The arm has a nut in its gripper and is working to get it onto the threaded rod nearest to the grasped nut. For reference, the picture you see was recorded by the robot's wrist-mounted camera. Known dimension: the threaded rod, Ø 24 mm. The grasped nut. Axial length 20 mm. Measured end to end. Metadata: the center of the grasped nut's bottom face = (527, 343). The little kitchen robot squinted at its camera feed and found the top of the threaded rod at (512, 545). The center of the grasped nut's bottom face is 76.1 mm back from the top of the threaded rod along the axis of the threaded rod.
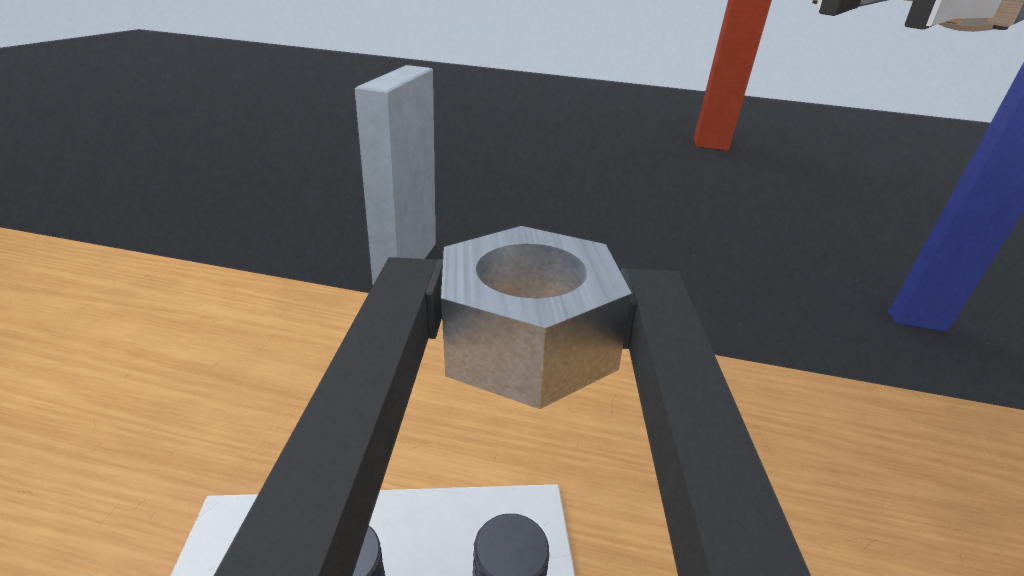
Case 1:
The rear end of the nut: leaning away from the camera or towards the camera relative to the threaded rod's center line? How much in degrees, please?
1.2° away
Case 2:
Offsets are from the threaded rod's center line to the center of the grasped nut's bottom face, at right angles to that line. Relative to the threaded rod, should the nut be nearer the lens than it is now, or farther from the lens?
Nearer
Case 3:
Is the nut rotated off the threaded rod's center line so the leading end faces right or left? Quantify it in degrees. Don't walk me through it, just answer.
2.4° right
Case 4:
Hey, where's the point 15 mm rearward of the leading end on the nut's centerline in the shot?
(530, 289)
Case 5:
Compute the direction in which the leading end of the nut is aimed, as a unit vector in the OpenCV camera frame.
[-0.03, 0.86, 0.51]
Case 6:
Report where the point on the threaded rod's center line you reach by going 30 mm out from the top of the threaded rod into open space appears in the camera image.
(519, 483)
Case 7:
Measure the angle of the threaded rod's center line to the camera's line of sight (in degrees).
31.5
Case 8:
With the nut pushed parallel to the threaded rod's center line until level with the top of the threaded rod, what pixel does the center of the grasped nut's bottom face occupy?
(508, 532)
